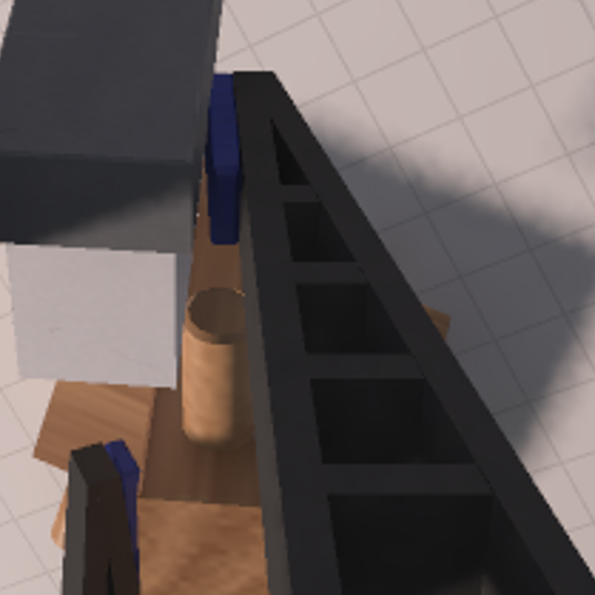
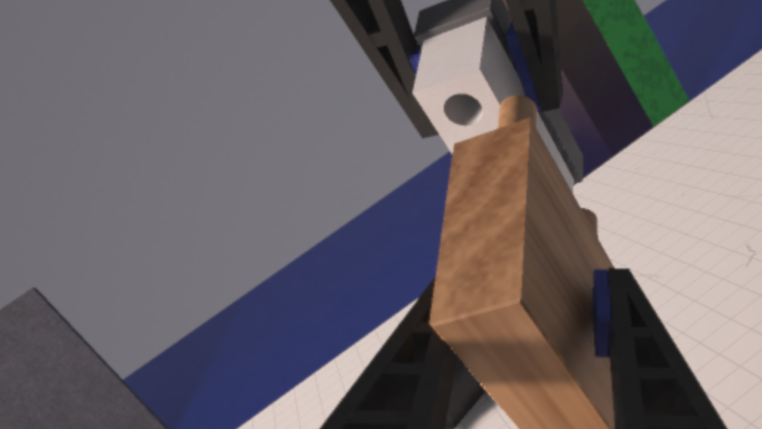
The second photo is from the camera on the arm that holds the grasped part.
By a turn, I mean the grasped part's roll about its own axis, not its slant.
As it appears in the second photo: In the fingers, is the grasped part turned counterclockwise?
yes

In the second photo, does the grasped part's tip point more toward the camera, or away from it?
away
